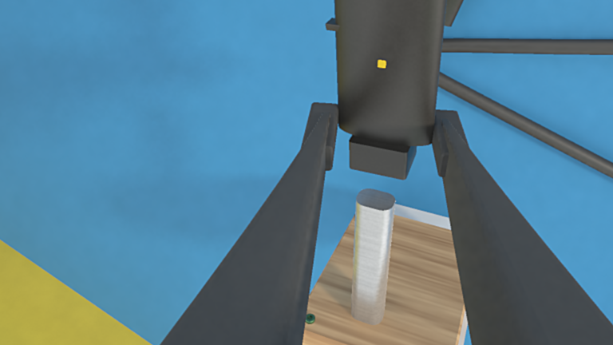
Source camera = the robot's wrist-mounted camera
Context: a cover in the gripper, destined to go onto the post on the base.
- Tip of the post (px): [375, 199]
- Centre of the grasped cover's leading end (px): [383, 160]
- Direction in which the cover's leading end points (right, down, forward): [-0.01, 0.83, 0.55]
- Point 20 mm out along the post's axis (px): [379, 147]
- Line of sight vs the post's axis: 50°
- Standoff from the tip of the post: 11.5 mm
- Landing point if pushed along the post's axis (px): [381, 189]

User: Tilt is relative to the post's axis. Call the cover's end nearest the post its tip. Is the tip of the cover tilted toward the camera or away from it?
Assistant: away

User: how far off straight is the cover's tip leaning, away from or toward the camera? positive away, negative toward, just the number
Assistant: +3°

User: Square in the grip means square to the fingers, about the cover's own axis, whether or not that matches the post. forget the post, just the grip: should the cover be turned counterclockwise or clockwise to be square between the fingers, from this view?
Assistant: counterclockwise

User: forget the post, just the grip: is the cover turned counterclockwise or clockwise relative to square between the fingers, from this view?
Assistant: clockwise

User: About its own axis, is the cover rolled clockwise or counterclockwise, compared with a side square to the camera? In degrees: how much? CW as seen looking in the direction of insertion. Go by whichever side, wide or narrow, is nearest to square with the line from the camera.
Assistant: Clockwise, 15°

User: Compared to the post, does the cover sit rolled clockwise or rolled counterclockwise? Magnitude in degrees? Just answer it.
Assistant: Counterclockwise, 1°

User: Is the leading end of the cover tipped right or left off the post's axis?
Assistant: Right

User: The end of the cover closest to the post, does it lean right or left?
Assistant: It leans right.

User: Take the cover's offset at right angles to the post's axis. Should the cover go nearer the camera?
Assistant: Yes

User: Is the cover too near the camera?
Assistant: No
